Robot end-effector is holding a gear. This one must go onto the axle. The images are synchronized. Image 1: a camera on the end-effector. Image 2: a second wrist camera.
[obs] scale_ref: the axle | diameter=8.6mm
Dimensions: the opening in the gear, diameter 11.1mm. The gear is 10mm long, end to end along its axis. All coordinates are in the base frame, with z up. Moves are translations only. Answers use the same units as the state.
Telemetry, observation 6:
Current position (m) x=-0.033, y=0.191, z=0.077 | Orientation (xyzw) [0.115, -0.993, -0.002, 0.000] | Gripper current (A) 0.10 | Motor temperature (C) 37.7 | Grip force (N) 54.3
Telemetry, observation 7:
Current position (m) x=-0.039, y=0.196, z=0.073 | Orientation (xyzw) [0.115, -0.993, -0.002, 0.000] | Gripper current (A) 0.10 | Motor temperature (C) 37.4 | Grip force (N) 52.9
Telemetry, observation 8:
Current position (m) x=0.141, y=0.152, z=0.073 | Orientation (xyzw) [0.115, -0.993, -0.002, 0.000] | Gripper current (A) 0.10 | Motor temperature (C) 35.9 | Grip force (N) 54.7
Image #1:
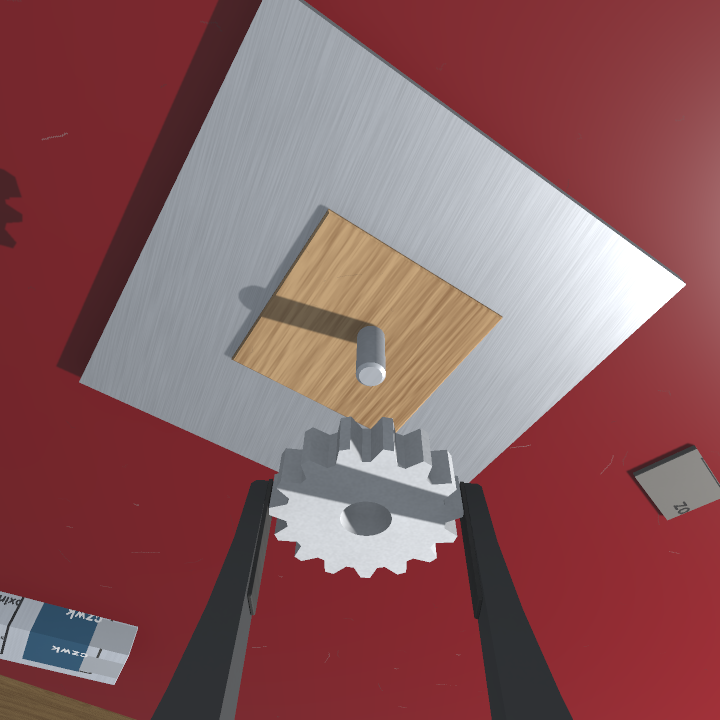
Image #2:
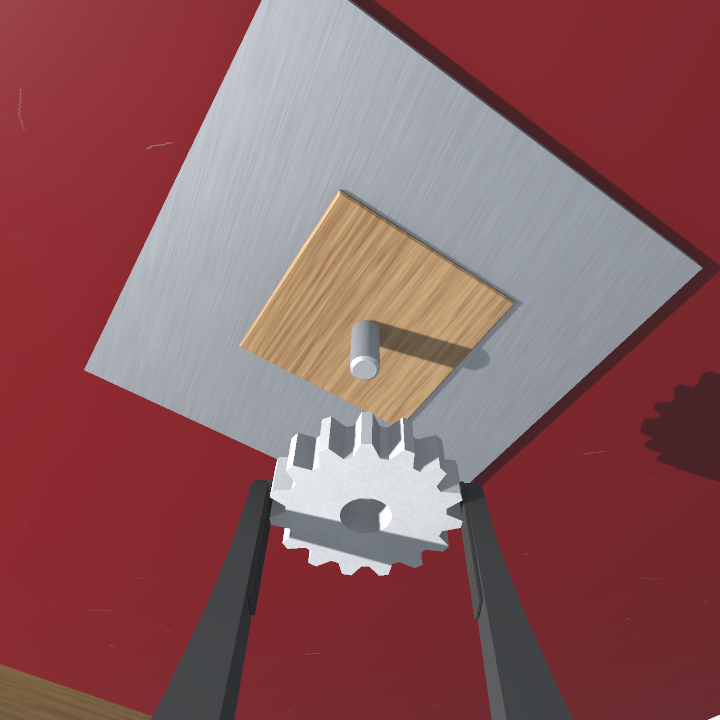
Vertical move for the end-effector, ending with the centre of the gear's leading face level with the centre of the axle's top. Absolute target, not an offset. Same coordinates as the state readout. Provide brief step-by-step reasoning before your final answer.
Now at x=0.141, y=0.152, z=0.073
Move by x=0.000, y=0.000, z=-0.042
x: 0.141 + 0.000 = 0.141
y: 0.152 + 0.000 = 0.152
z: 0.073 - 0.042 = 0.031
Answer: x=0.141, y=0.152, z=0.031
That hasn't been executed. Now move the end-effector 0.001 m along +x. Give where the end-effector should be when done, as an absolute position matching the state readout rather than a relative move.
x=0.142, y=0.152, z=0.073
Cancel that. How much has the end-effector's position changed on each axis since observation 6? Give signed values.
x=0.174, y=-0.039, z=-0.004
